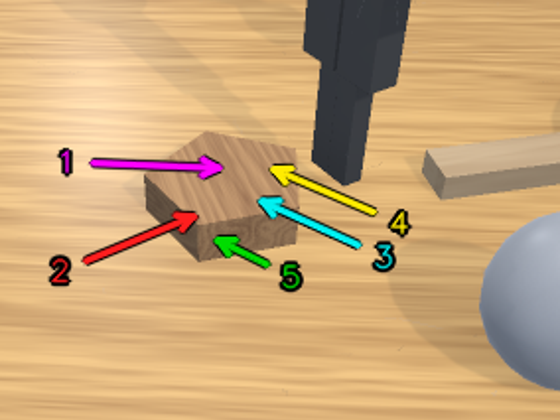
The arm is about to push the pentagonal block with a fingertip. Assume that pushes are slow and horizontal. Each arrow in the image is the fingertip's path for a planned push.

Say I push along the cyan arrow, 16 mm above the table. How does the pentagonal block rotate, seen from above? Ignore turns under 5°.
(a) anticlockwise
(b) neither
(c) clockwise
b
